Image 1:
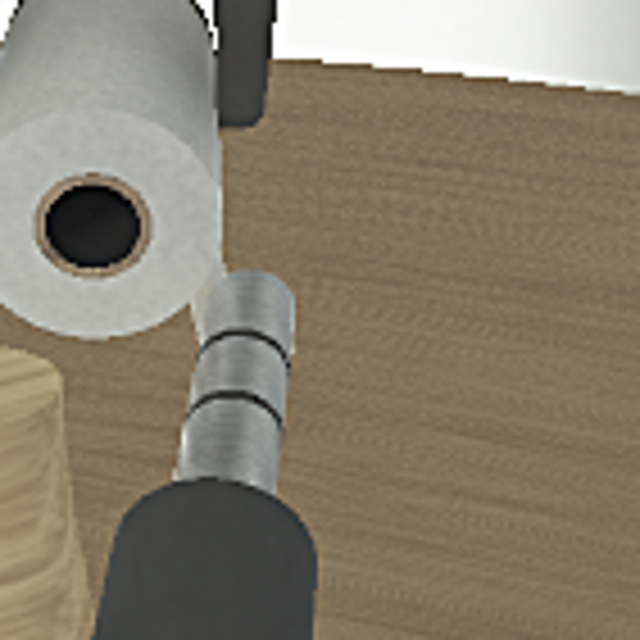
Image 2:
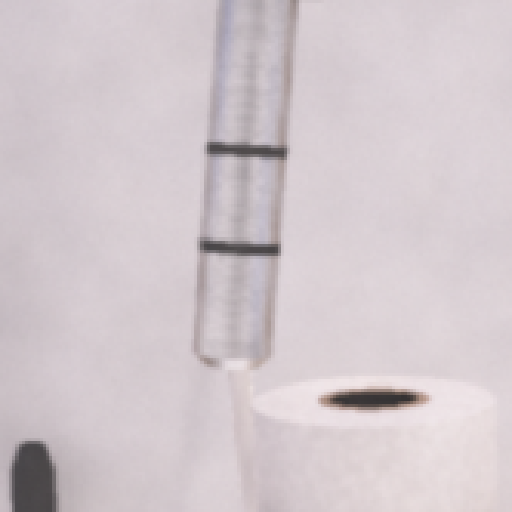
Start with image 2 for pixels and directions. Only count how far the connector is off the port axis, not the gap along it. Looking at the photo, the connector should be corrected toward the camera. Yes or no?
Yes
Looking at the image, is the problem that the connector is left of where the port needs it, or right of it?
It's left of it.
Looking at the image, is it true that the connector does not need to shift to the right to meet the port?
No
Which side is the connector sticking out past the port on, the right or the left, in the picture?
left
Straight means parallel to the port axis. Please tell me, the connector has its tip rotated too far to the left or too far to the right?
Too far to the left.
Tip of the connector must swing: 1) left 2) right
2
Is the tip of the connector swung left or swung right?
It's swung left.
